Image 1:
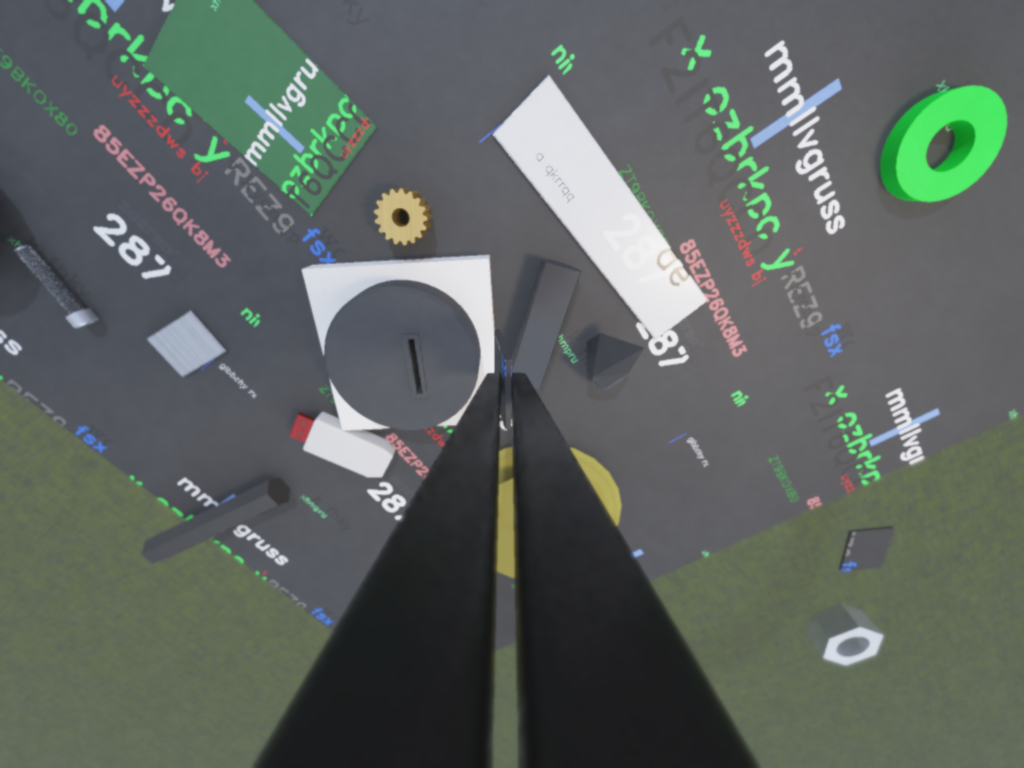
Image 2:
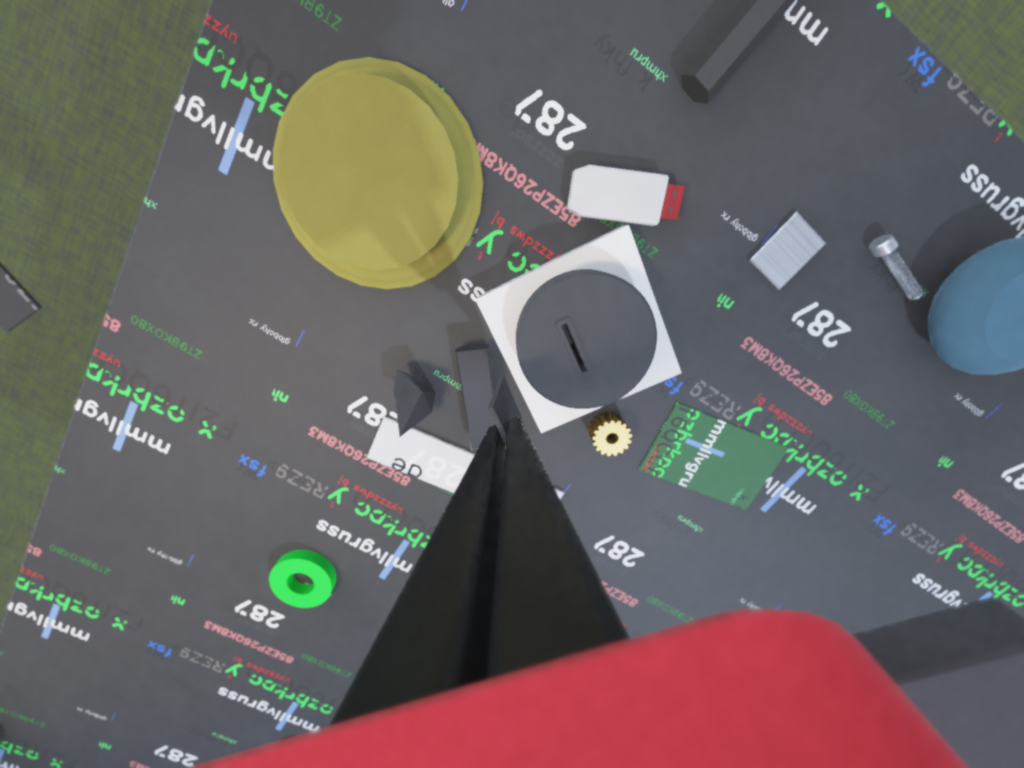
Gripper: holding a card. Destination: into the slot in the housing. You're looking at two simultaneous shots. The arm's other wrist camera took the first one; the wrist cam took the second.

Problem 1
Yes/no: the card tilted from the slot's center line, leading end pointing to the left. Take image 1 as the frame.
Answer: yes
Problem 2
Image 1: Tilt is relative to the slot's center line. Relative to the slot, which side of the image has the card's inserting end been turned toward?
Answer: Left
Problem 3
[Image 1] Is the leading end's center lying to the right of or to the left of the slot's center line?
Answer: right
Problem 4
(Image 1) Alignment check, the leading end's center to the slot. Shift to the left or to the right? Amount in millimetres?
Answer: left, 30 mm
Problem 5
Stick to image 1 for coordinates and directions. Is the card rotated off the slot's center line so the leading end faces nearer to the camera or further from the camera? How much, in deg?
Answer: further, 3°
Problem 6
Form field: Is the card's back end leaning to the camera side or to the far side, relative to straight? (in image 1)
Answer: The back end leans 3° to the camera side.
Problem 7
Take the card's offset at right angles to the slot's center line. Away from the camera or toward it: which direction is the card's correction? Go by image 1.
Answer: Away from the camera.
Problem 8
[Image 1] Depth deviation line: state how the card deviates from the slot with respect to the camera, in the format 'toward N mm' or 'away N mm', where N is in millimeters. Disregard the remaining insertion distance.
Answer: toward 18 mm
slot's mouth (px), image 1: [415, 367]
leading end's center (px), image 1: [496, 359]
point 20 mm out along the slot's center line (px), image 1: [404, 388]
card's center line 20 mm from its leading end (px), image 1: [503, 380]
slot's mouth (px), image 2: [574, 348]
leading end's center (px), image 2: [512, 399]
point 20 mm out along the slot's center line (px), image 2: [582, 360]
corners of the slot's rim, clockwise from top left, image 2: [561, 325], [566, 323], [587, 370], [582, 372]
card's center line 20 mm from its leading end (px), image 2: [506, 420]
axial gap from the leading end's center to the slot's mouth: 11 mm
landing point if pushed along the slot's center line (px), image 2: [511, 391]
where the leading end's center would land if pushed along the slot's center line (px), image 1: [497, 349]
